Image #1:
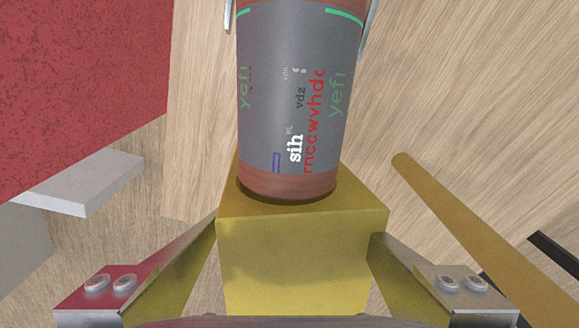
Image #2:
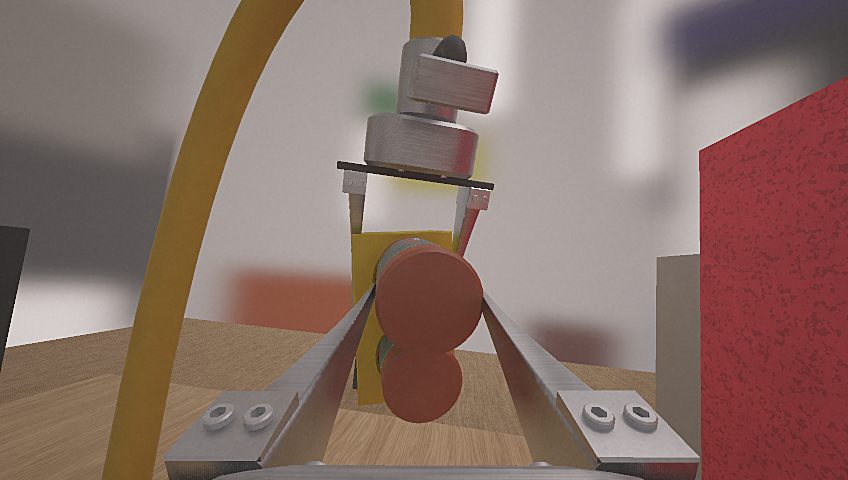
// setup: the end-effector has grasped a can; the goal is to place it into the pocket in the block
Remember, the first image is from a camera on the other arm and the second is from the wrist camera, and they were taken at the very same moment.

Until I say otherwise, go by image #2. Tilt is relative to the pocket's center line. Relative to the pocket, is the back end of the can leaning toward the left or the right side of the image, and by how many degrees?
Toward the left side, 3 degrees
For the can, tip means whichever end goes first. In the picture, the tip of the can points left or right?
right
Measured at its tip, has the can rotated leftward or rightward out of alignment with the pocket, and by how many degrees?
Rightward, 3°
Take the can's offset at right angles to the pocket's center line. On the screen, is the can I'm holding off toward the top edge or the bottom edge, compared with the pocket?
top
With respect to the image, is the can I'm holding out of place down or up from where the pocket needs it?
up
